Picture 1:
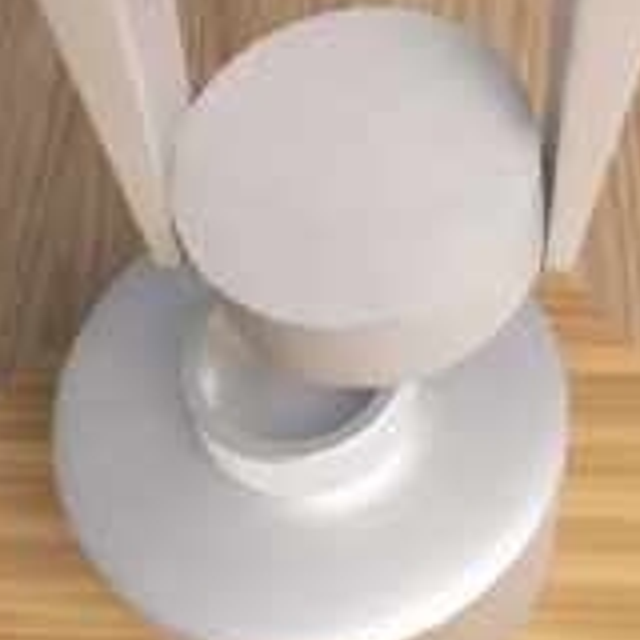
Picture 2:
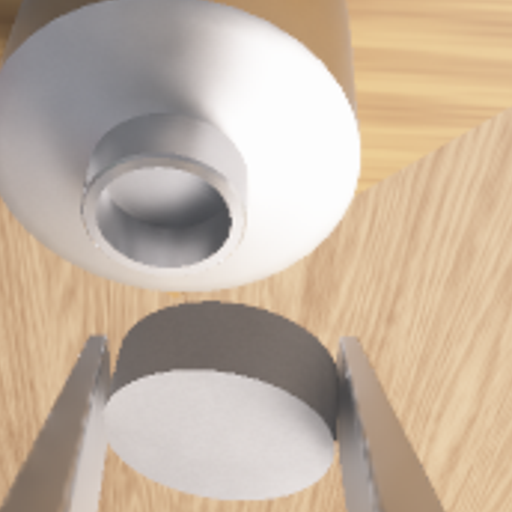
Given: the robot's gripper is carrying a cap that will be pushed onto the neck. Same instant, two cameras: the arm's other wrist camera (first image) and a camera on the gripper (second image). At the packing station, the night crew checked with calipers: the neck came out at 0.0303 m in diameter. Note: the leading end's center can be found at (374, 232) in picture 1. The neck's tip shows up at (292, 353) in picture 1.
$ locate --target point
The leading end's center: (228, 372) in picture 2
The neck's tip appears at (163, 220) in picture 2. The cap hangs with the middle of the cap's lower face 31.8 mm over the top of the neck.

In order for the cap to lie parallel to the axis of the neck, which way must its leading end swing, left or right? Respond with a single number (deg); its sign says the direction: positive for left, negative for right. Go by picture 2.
5

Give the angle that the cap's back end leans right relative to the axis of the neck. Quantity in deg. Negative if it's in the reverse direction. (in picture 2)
-5

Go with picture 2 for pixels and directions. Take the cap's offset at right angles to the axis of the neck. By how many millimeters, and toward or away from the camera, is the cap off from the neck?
1.9 mm away from the camera.

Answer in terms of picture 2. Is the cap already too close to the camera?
No

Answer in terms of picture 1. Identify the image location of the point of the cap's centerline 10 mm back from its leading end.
(356, 176)

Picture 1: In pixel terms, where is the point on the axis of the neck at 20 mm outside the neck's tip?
(268, 270)

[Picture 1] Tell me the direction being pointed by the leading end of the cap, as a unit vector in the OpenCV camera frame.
[0.15, 0.36, 0.92]

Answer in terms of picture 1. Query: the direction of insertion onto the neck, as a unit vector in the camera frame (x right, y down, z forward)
[0.06, 0.38, 0.92]

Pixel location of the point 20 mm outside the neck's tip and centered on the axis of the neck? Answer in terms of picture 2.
(152, 302)

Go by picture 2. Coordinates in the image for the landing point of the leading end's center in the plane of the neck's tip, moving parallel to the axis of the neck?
(235, 234)

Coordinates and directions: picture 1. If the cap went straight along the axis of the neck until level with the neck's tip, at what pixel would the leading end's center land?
(394, 373)

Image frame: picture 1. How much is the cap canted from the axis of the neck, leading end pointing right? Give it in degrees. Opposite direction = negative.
5
